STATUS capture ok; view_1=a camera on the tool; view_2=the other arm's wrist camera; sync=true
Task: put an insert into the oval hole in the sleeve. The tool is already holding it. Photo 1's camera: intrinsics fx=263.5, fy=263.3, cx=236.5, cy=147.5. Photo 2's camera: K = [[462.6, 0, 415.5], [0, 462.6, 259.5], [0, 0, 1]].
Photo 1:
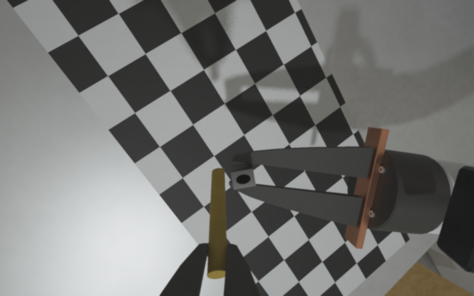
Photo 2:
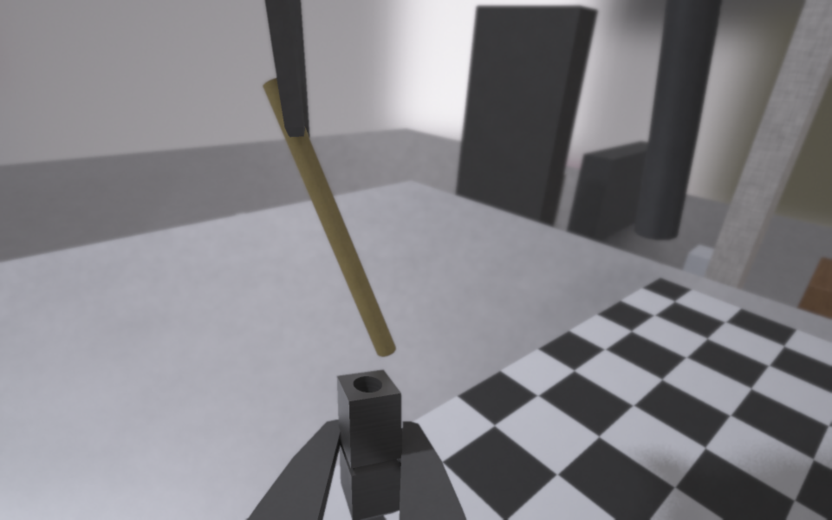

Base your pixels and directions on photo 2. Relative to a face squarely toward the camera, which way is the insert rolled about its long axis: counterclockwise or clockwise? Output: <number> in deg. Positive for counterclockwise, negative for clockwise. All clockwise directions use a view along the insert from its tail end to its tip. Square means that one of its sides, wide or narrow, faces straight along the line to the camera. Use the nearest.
7
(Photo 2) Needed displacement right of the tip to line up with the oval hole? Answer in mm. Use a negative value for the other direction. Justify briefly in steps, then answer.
Tip at (386, 350), oval hole at (367, 384)
Gap along the axis ≈ 2.3 mm
Pushed straight in, it lands at (386, 358)
Its miss has a component of 19.2 px right
Scale that way ≈ 3.9 px/mm
Offset = 19.2 / 3.9 = 4.9 mm
So: -4.9
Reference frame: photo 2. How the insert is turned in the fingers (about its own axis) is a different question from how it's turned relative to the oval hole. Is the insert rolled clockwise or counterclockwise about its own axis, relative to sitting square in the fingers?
Counterclockwise
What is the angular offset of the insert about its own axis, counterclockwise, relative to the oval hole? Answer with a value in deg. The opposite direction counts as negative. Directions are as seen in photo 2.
-1
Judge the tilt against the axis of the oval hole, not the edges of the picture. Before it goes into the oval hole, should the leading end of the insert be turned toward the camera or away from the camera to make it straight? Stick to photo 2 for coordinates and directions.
toward
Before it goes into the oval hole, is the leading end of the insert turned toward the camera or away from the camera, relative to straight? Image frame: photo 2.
away
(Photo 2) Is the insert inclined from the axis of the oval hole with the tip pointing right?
Yes
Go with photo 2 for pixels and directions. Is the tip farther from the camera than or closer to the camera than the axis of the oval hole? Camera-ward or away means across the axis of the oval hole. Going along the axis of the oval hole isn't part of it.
Farther
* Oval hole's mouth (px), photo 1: (243, 179)
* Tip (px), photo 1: (218, 171)
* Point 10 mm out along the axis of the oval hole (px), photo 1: (243, 183)
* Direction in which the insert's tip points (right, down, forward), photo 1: [-0.06, -0.51, 0.86]
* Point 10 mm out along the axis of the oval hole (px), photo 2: (366, 343)
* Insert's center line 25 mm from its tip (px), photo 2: (351, 268)
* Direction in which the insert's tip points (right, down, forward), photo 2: [0.35, 0.91, 0.24]
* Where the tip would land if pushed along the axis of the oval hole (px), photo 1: (218, 170)
